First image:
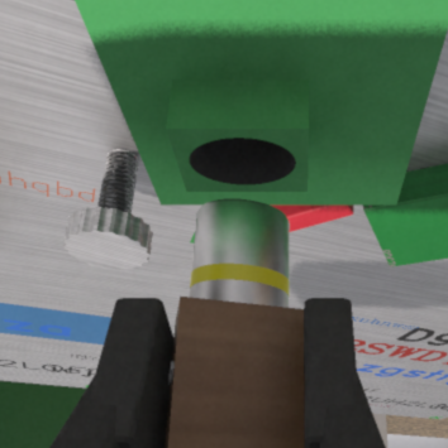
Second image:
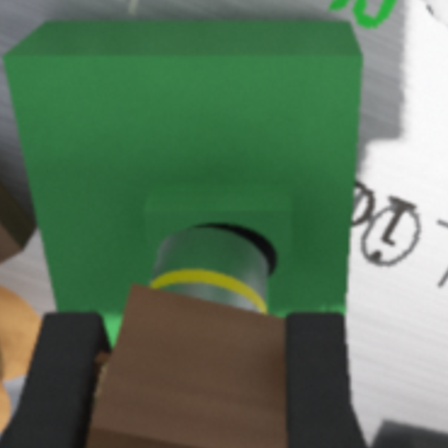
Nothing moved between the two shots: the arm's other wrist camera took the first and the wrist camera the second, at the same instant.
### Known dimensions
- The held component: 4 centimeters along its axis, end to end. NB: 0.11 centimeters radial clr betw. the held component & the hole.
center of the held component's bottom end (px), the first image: (244, 215)
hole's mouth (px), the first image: (242, 162)
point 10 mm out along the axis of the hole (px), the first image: (239, 215)
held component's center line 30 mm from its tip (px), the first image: (234, 397)
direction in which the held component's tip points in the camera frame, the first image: [0.00, -0.91, 0.41]
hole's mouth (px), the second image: (220, 259)
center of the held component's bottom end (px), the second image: (214, 259)
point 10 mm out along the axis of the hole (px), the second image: (215, 295)
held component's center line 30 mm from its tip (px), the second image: (191, 408)
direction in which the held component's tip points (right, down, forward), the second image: [0.00, -0.55, 0.83]
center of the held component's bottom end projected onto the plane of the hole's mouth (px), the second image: (218, 234)
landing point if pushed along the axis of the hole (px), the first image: (245, 178)

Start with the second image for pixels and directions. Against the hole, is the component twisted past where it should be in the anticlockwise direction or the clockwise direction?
clockwise

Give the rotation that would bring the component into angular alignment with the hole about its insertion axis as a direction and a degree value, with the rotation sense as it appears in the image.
anticlockwise 16 deg

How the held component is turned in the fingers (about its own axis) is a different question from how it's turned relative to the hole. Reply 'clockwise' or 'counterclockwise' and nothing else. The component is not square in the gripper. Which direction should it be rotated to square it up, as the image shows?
counterclockwise

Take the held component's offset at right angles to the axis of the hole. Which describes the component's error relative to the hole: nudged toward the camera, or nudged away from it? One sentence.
It's nudged toward the camera.

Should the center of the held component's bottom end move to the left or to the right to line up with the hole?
right

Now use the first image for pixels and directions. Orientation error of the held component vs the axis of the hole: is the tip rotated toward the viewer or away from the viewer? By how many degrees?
0 degrees
